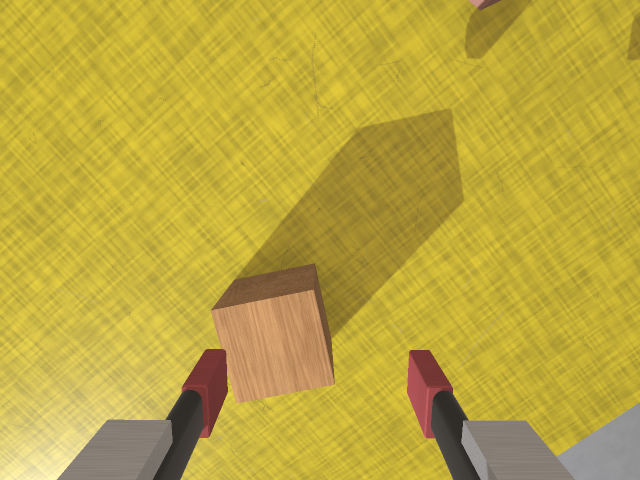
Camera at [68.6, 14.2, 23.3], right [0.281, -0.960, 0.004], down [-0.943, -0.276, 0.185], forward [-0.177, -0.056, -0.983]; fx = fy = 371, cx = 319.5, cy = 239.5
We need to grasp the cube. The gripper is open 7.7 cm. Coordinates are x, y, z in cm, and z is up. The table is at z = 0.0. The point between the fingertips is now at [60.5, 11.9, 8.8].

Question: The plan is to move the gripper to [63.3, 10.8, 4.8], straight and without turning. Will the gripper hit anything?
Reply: Yes
